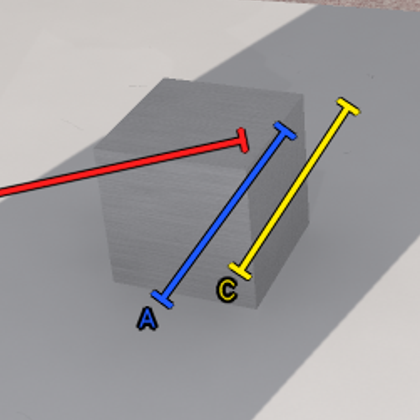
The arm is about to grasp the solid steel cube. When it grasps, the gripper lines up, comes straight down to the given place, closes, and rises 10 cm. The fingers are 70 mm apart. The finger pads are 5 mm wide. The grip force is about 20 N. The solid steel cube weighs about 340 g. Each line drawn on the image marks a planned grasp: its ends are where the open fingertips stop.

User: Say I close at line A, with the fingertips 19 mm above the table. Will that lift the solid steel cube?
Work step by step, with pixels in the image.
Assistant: Open fingertips: [162, 299] and [285, 130]
Way in: clear.
The fingers overlap it by 16 mm from their tips.
Width at the pads: 34 mm
Once gripped, the pads press on it head-on.
Weight: about 340 g
Center of mass: [208, 188], 9 mm horizontally from the middle of where it's gripped
The pads can hold that.
Answer: Yes
